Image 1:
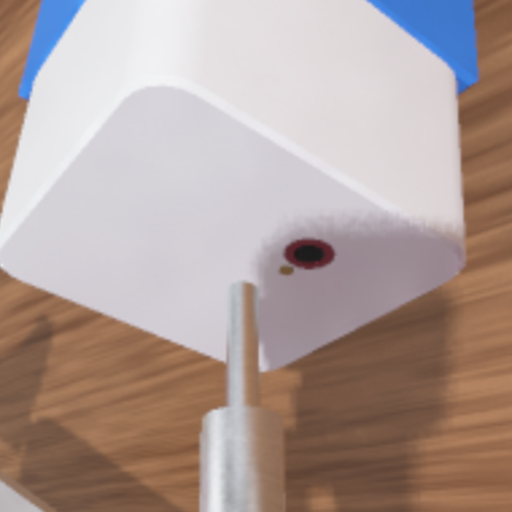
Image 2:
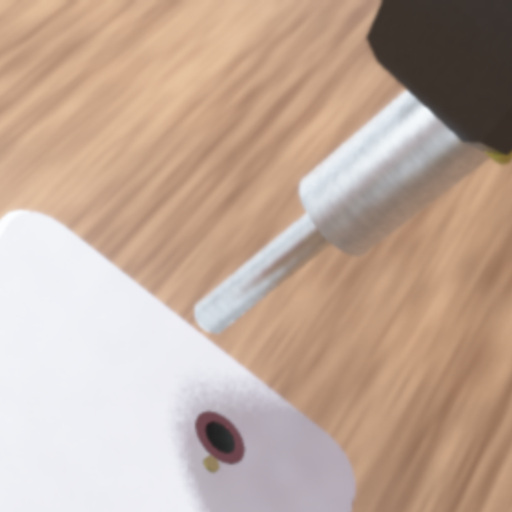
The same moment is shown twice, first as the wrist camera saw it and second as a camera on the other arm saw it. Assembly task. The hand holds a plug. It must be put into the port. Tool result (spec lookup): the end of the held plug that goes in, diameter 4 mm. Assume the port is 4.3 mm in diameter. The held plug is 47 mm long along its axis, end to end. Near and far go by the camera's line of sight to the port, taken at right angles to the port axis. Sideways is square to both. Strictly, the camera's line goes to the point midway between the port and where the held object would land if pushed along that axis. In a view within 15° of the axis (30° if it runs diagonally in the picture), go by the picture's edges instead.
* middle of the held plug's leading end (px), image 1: x=242, y=286
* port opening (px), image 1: x=309, y=254
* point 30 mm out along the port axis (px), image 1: x=300, y=458
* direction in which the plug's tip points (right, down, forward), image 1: [0.00, -0.92, 0.38]
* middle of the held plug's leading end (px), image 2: x=204, y=320
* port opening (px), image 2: x=220, y=437
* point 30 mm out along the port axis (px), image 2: x=421, y=272
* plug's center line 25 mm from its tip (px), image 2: x=393, y=168
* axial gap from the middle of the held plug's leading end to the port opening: 10 mm
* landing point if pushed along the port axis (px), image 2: x=146, y=376
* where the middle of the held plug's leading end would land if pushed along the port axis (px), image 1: x=248, y=218
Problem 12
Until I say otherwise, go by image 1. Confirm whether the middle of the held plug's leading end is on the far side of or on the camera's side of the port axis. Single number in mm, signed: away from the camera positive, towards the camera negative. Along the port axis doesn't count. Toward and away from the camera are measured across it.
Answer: -7
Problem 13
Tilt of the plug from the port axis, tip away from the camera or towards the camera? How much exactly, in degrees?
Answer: towards, 2 degrees
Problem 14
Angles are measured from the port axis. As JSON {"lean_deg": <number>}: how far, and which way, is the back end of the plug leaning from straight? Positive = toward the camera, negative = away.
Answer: {"lean_deg": -2}
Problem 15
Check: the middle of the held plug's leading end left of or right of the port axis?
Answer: left
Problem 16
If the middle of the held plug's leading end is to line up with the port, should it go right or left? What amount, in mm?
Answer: right, 8 mm
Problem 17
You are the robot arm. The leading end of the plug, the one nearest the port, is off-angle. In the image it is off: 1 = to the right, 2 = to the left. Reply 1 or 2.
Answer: 2
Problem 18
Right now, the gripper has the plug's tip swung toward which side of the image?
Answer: Left
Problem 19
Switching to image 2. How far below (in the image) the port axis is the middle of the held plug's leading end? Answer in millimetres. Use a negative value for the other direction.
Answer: -11
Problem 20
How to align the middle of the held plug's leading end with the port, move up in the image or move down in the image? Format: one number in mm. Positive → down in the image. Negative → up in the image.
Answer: 11
